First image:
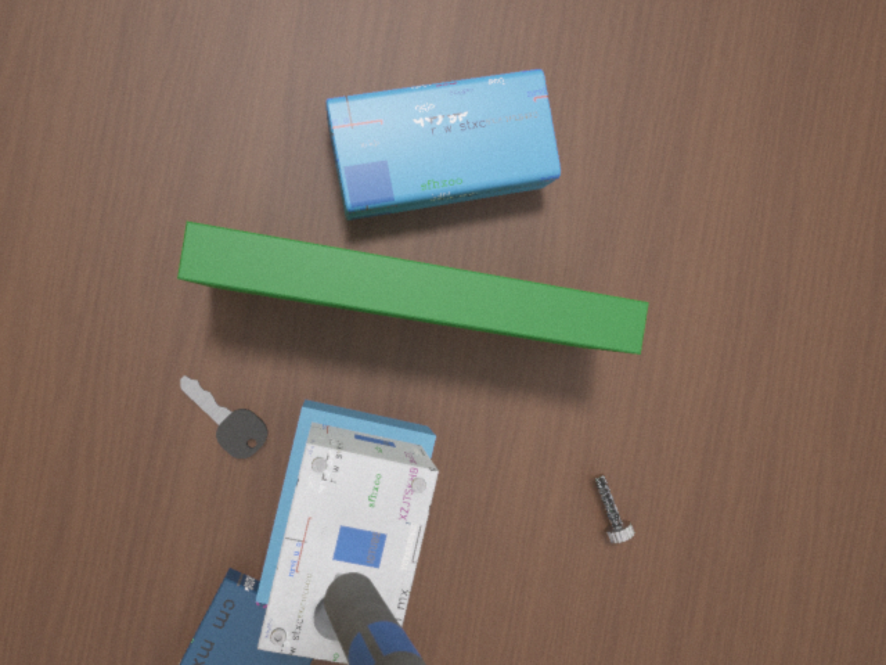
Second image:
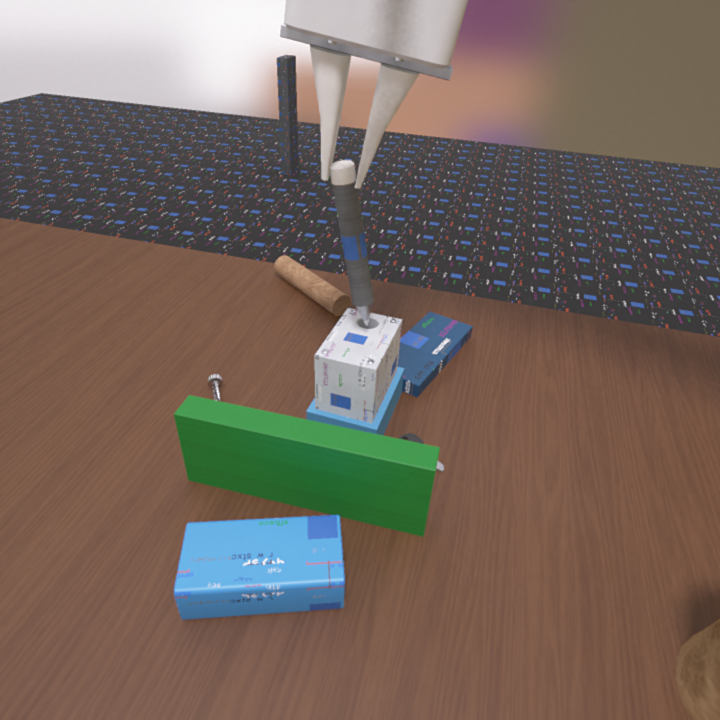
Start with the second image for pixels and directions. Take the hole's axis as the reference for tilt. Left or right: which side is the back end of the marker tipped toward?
Left
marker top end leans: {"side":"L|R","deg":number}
{"side":"L","deg":11}
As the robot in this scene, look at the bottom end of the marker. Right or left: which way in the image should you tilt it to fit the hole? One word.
left
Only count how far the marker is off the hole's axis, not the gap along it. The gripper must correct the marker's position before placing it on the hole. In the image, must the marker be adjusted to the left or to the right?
To the right
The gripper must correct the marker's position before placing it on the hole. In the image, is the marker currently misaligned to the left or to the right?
To the left
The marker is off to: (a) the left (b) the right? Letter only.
a
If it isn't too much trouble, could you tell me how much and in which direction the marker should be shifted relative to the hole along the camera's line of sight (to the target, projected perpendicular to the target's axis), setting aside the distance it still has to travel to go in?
16.6 mm away from the camera
